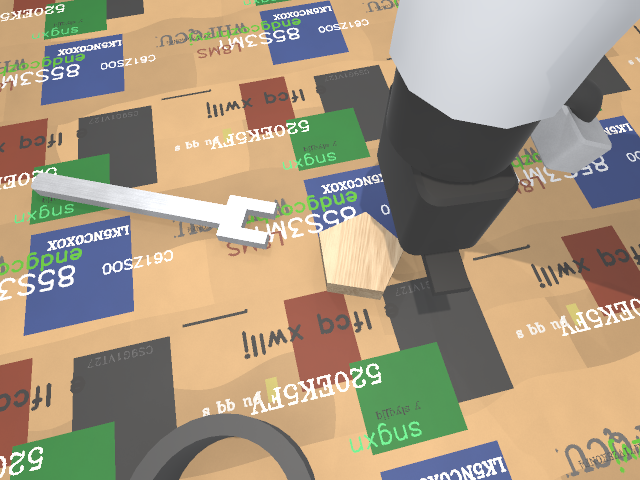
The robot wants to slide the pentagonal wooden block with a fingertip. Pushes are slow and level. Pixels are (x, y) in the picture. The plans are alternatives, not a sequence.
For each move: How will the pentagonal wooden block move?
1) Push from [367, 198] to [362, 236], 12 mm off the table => It slides along with almost no turn.
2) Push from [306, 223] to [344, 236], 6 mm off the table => It slides, and turns clockwise by about 15° (seen from above).
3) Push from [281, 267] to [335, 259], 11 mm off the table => It slides along with almost no turn.
